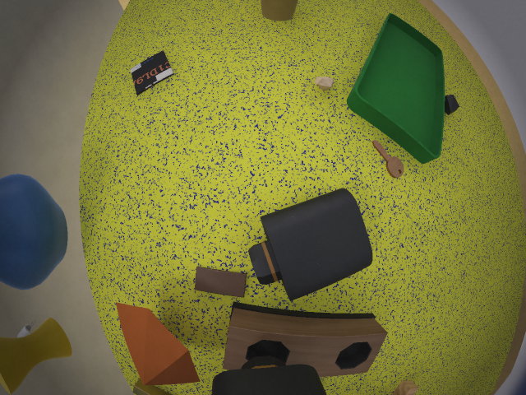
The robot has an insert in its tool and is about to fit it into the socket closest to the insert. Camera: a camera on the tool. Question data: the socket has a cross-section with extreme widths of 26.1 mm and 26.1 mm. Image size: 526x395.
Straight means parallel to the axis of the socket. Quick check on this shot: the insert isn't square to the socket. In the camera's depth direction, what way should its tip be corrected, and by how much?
Away from the camera, 5.9°
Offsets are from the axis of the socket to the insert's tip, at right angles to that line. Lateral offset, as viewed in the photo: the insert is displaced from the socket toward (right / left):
Left
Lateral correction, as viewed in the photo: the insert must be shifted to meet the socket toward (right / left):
Right
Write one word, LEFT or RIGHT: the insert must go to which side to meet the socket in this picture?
RIGHT
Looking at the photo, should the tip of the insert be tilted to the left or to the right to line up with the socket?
To the right.
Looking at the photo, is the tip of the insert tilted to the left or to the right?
To the left.
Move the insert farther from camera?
Yes
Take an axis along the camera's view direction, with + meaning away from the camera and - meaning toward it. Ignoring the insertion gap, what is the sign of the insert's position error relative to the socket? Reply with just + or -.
-
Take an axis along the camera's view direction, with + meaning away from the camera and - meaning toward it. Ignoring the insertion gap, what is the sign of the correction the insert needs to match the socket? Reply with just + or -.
+
